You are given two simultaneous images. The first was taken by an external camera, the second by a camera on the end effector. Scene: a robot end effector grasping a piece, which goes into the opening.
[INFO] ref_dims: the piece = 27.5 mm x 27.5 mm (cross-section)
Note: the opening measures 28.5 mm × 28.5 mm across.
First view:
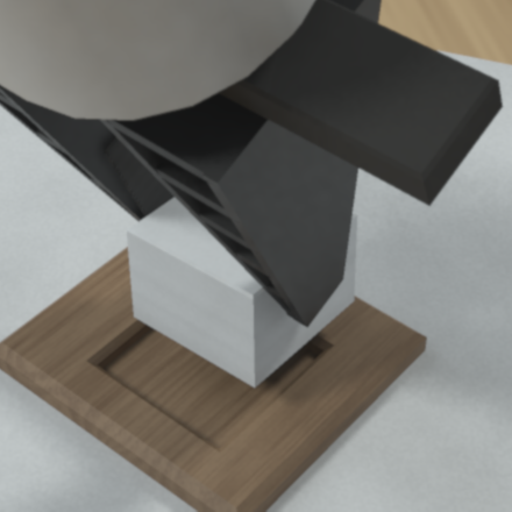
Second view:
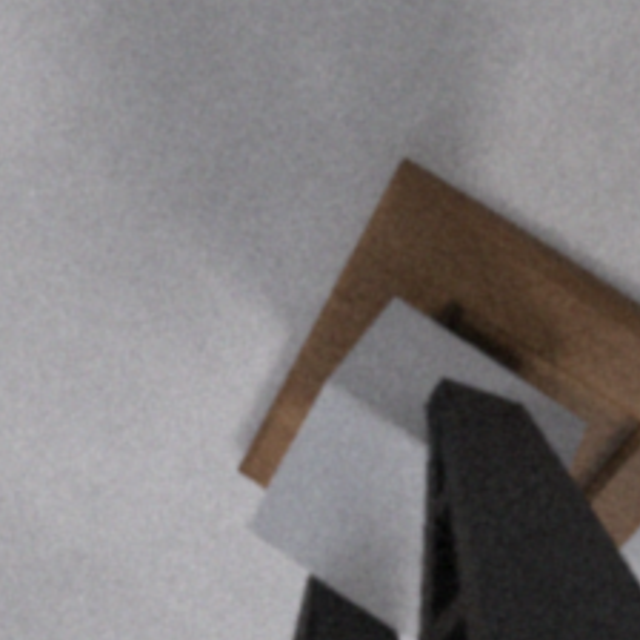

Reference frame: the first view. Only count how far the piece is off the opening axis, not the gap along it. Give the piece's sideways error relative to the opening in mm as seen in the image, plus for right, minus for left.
+6 mm
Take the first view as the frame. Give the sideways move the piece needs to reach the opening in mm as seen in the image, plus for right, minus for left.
-6 mm
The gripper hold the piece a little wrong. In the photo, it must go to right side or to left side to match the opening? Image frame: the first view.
Left side
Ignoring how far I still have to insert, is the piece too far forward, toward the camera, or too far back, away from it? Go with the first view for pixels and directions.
It's too far back.
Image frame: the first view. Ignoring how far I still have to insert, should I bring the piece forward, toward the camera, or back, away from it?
I should bring it forward.
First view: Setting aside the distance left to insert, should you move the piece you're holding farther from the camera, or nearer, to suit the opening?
Nearer
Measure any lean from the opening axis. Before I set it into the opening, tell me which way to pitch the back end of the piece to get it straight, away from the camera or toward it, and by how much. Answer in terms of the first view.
Toward the camera by 4°
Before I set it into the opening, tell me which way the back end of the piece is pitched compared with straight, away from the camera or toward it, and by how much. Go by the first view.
Away from the camera by 4°
